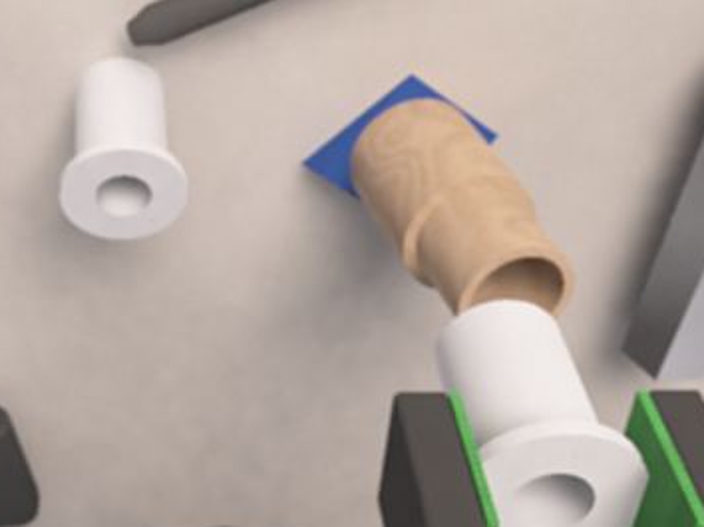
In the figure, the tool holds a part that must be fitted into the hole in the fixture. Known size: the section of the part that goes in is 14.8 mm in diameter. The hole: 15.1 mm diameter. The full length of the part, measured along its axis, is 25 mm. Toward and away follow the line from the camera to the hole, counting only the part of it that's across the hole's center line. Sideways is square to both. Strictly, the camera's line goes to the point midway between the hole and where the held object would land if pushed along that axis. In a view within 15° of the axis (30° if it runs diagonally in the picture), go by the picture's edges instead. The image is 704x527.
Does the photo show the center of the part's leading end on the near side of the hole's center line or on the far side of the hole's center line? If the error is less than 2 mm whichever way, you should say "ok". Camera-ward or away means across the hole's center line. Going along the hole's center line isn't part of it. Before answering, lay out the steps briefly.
Leading end at [496, 349], hole at [516, 297]
Gap along the axis ≈ 32.5 mm
Pushed straight in, it lands at [395, 203]
Its miss has a component of 146.0 px to the near side
Scale that way ≈ 5.08 px/mm
Offset = 146.0 / 5.08 = 28.7 mm
=> near side

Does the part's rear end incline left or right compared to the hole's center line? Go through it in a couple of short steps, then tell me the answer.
Leading end at [496, 349]
20 mm back along its center line: [539, 471]
If it were straight, that would be at [576, 466]
The difference has a component of 33.0 px left
At about 9.58 px/mm, that's 33.0 / 9.58 = 3.4 mm
Its rear end leans asin(3.4 / 20) = 10° that way, so its leading end points right
=> left
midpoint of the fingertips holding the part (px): [532, 448]
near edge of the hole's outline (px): [496, 268]
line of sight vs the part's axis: 43 degrees
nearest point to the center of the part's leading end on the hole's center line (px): [627, 445]
